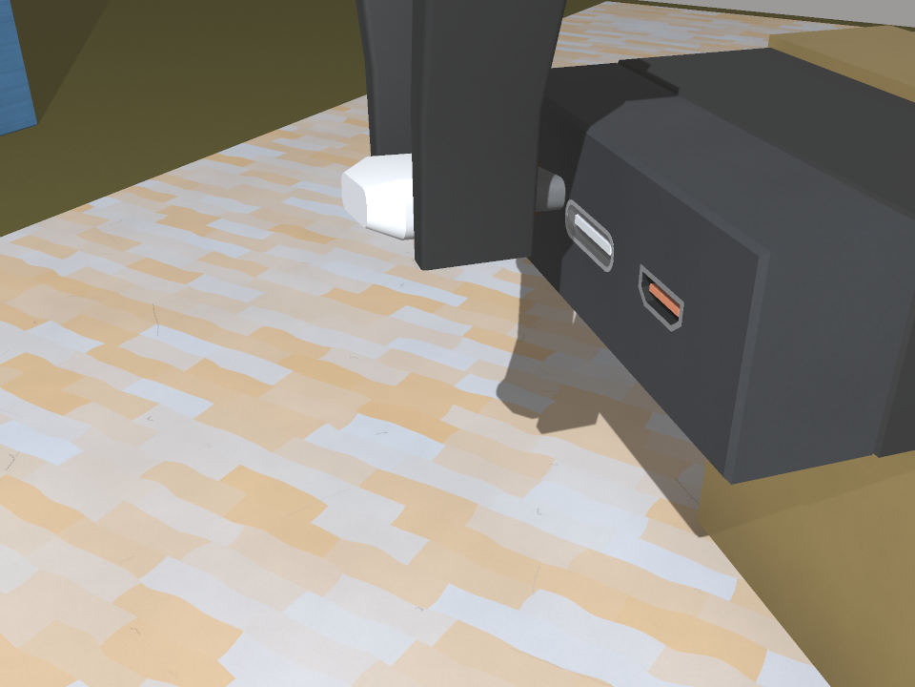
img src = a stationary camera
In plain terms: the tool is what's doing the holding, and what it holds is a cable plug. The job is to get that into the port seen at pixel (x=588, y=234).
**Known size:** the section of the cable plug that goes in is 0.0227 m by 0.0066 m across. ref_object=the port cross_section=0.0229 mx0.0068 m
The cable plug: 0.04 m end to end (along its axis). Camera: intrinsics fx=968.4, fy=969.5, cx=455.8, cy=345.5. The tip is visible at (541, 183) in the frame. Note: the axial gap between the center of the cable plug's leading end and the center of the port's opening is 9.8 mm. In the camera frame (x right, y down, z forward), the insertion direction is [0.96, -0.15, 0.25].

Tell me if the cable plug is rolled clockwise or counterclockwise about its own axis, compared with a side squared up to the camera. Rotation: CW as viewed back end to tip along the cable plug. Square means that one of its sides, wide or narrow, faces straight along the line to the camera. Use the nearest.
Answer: Clockwise
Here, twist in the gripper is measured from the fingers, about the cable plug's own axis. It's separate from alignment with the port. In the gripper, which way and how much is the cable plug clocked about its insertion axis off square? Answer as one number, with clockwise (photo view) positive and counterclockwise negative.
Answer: -6.3°
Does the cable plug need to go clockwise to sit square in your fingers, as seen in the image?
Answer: Yes
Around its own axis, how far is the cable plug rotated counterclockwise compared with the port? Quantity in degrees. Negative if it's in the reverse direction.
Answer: 6.2
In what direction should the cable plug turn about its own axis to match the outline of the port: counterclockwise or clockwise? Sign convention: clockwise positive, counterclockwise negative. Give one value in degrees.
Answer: 6.2
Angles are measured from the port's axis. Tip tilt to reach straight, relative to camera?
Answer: 4.6° toward the camera.
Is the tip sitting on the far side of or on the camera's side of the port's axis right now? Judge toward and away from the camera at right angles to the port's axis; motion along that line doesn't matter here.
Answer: Camera's side
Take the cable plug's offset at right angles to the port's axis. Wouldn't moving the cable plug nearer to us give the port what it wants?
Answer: No
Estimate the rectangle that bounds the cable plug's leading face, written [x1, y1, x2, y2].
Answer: [518, 158, 566, 208]
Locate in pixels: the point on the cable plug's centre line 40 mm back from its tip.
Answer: (354, 199)
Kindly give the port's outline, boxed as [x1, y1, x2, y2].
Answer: [567, 205, 611, 265]
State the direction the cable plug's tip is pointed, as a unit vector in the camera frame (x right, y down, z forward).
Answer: [0.93, -0.14, 0.33]
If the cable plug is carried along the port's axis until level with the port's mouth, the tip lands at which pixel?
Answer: (584, 178)
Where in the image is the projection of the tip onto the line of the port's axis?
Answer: (545, 240)
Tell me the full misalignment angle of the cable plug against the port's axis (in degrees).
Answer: 4.8 deg
